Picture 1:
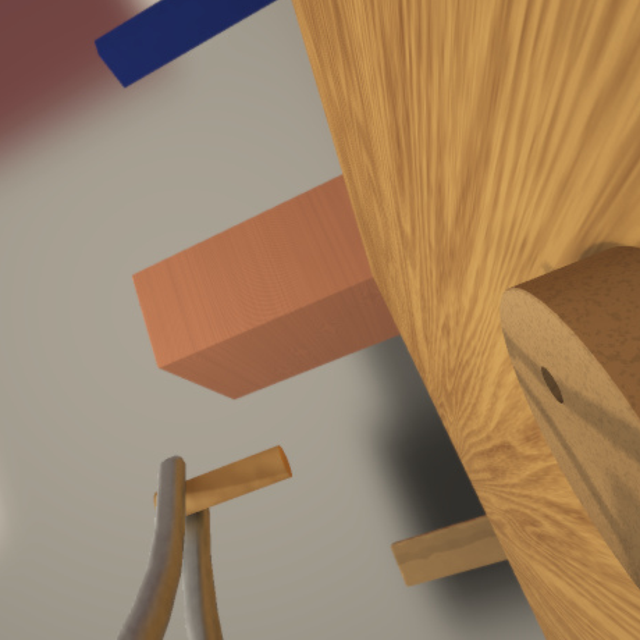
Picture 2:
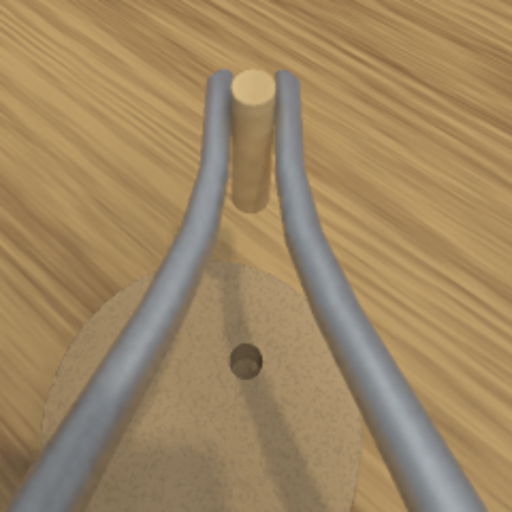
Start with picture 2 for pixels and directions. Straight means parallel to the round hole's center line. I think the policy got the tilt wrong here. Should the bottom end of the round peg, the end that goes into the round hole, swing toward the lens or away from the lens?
toward

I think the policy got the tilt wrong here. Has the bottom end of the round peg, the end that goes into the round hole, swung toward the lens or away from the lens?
away

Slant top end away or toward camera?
away

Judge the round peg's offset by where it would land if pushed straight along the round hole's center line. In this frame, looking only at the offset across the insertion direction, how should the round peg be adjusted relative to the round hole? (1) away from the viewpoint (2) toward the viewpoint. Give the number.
2

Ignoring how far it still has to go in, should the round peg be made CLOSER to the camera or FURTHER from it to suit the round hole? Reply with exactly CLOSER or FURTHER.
CLOSER

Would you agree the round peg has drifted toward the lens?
No
